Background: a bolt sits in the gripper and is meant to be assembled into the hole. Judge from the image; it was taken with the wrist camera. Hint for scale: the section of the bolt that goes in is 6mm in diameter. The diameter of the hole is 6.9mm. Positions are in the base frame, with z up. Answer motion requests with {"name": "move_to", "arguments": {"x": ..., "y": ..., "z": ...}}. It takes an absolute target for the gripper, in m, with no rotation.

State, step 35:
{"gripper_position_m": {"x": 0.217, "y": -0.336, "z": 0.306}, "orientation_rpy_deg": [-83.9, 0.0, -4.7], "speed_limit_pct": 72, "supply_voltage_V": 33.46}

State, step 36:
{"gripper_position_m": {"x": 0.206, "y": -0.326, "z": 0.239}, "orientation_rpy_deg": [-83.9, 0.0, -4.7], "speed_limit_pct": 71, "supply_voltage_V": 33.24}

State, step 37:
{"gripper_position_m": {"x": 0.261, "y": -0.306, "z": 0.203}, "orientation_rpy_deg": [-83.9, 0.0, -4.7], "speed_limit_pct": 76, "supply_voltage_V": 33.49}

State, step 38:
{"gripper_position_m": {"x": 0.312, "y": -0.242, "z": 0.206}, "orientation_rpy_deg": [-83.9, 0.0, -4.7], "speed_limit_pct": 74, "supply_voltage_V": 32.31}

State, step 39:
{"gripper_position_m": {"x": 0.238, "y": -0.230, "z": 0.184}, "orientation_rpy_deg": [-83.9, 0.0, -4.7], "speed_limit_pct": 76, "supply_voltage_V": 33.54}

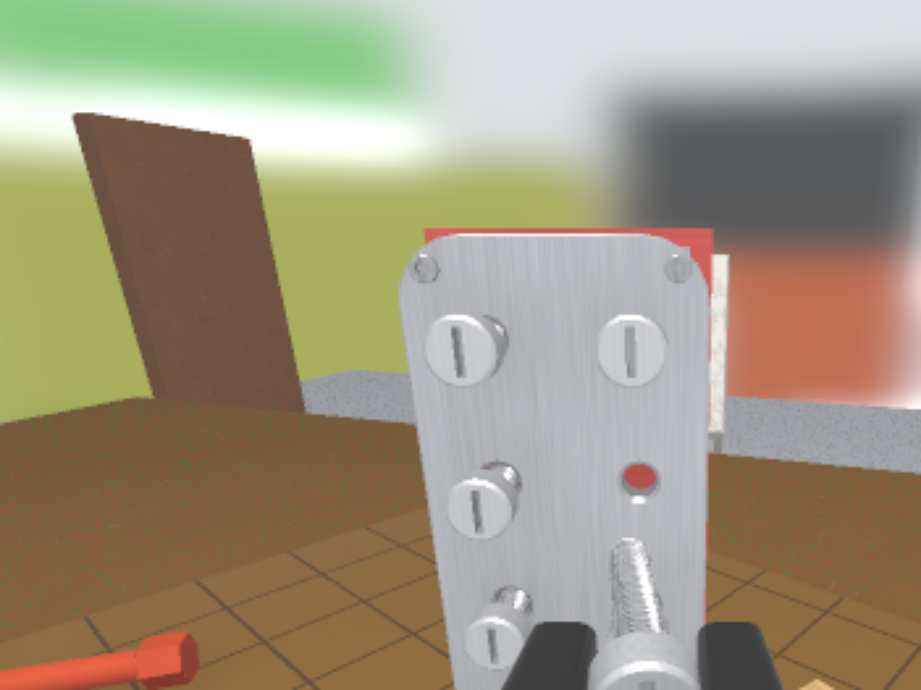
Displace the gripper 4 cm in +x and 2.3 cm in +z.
{"name": "move_to", "arguments": {"x": 0.278, "y": -0.230, "z": 0.207}}
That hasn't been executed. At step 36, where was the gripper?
{"x": 0.206, "y": -0.326, "z": 0.239}
